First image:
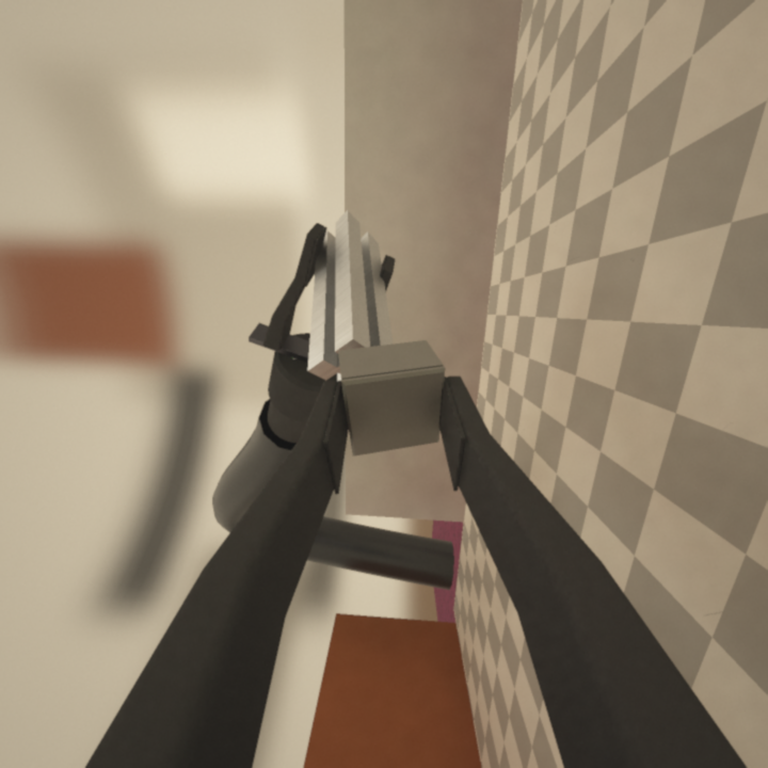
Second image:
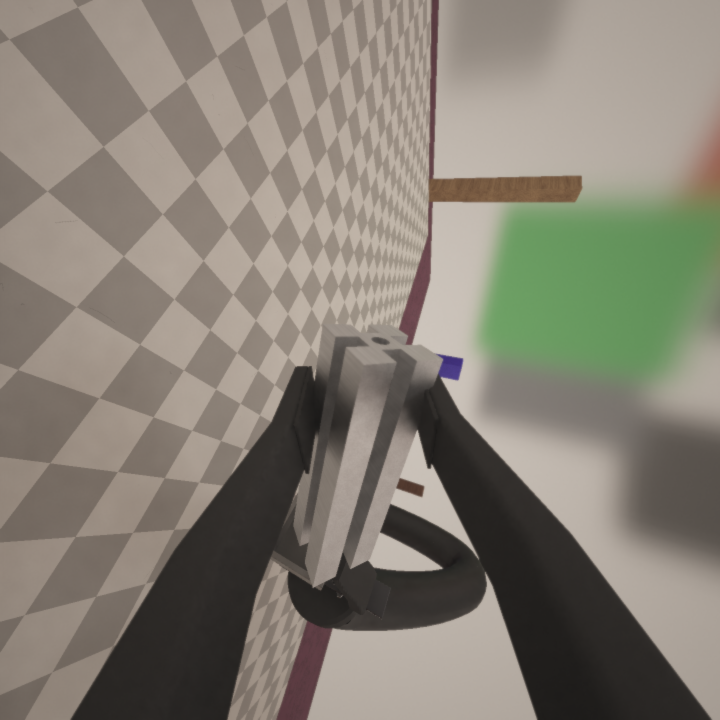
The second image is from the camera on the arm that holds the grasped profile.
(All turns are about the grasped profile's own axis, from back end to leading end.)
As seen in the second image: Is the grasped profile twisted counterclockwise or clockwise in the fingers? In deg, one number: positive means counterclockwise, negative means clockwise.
28
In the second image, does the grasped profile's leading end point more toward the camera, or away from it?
Away
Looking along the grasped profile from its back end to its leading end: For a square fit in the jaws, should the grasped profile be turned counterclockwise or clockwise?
Clockwise
